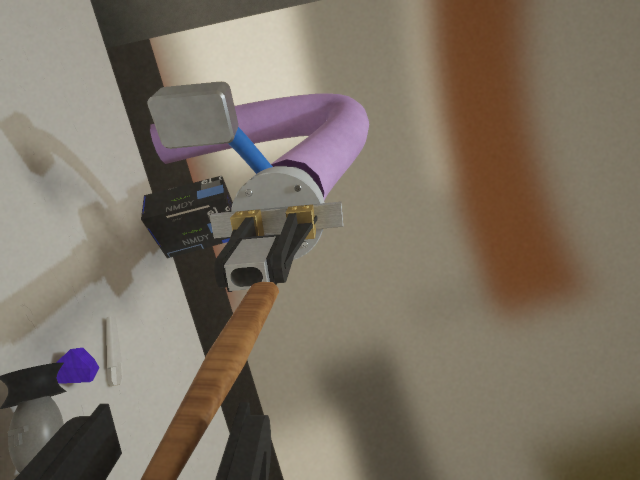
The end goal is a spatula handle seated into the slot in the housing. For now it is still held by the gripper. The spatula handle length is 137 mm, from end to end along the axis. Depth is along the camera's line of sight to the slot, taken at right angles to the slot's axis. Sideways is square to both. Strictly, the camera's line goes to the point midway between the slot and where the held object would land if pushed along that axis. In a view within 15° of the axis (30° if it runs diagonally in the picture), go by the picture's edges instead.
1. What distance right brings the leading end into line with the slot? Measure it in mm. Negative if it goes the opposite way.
-10
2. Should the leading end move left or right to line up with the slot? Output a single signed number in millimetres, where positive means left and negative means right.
10
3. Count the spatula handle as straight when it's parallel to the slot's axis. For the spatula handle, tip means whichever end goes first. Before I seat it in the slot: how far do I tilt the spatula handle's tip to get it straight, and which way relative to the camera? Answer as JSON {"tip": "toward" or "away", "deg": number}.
{"tip": "away", "deg": 3}
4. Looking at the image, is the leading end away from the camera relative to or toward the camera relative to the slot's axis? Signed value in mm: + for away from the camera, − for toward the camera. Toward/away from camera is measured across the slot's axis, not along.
-5
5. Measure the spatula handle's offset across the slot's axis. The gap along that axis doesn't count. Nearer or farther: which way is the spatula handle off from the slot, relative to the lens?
Nearer
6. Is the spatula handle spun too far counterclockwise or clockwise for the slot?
Clockwise
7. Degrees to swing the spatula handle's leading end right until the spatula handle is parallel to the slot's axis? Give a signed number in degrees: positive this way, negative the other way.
-4
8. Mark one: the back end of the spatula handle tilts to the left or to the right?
left
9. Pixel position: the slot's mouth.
(246, 277)
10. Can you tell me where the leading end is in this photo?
(266, 286)
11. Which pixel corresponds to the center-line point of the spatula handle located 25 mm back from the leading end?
(249, 317)
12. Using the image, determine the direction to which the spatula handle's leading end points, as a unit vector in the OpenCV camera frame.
[0.12, -0.33, 0.94]
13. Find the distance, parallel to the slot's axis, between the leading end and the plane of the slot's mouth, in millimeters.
11 mm
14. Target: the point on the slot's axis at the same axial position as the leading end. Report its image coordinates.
(240, 287)
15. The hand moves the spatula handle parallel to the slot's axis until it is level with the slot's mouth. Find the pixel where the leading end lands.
(270, 275)
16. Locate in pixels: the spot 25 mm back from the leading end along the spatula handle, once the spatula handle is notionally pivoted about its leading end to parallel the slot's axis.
(255, 316)
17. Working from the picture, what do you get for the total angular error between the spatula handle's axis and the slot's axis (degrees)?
5 degrees
